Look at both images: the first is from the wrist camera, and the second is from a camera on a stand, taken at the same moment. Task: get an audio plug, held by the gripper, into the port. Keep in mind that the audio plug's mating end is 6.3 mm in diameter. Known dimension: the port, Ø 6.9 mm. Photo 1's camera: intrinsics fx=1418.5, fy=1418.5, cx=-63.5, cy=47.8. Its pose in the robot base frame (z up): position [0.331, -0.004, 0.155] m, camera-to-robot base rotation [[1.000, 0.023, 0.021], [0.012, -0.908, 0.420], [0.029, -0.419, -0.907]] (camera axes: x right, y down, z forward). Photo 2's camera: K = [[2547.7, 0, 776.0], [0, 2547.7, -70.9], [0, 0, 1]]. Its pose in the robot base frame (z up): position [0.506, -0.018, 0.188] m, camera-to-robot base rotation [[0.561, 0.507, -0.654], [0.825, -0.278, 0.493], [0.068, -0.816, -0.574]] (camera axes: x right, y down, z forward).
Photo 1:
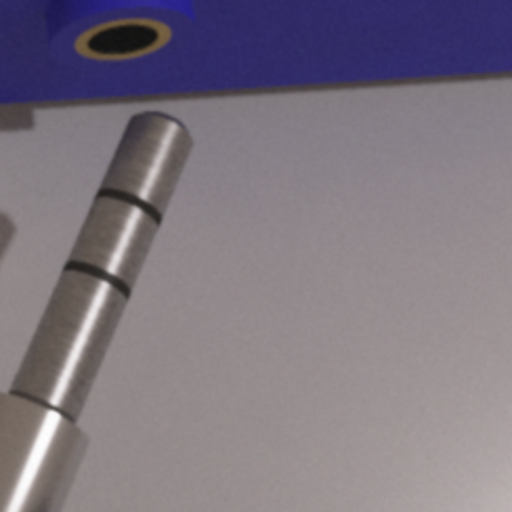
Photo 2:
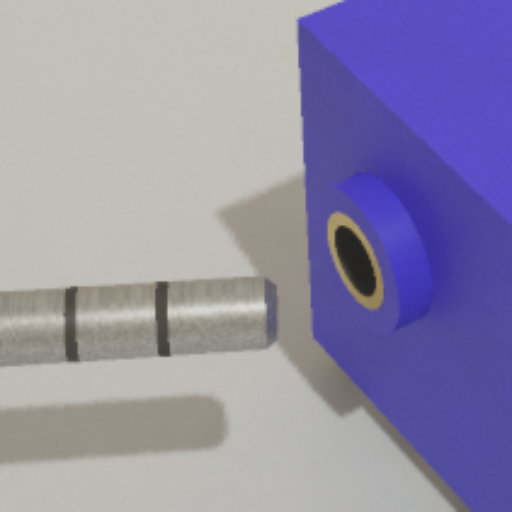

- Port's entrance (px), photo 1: (122, 39)
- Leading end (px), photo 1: (164, 123)
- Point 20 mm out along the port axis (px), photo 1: (152, 238)
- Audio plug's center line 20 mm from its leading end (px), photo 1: (82, 313)
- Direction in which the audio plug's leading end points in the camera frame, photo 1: [0.43, -0.81, 0.40]
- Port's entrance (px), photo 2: (355, 261)
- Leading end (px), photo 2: (277, 311)
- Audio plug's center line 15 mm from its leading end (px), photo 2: (97, 323)
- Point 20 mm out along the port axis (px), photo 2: (152, 354)
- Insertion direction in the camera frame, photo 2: [0.77, -0.32, 0.55]
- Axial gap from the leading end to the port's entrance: 9.4 mm
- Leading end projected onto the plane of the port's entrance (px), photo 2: (370, 268)
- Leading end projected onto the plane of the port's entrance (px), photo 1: (150, 33)
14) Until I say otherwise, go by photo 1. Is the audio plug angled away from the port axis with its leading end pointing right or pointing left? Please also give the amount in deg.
29 degrees right
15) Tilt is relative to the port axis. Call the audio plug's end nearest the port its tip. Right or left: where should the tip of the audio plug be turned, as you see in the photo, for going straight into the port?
left
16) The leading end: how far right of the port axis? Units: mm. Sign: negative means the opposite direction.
2.7
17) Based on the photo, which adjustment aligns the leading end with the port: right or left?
Left
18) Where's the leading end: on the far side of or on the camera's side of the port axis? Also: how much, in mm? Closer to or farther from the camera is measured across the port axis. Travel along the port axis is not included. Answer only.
0.4 mm to the camera's side
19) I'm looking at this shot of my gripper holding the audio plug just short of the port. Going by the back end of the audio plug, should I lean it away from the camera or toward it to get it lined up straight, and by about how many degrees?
Away from the camera, 8°
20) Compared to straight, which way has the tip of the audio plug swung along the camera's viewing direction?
Away from the camera
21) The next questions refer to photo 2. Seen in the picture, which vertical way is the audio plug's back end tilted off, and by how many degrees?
Up, 22°
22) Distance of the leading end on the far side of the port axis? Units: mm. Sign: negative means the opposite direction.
-2.5
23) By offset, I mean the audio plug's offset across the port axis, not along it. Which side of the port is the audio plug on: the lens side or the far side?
the lens side
